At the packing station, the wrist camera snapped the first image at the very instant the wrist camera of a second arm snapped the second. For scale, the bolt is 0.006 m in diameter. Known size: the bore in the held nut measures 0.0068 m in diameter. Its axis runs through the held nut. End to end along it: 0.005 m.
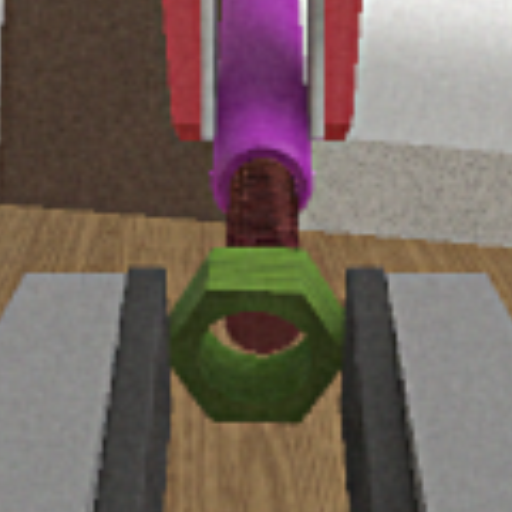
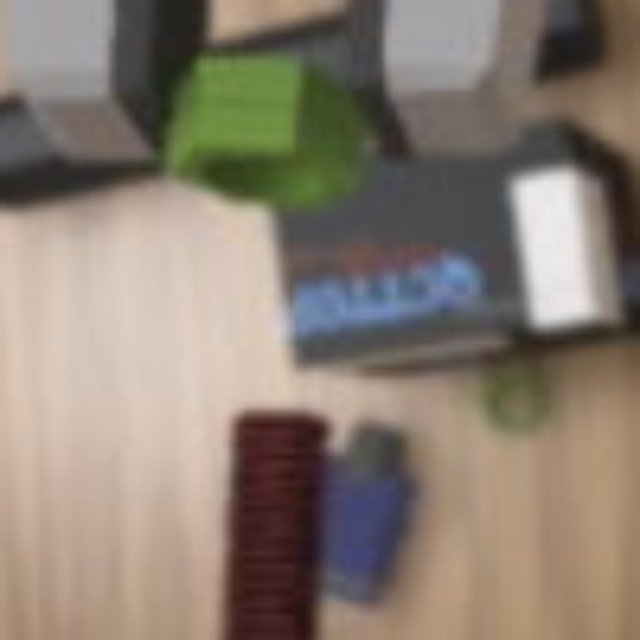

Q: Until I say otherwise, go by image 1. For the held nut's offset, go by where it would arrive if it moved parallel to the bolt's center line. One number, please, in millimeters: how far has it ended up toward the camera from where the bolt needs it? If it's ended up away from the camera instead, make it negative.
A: +8.7 mm
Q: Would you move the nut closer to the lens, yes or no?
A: No
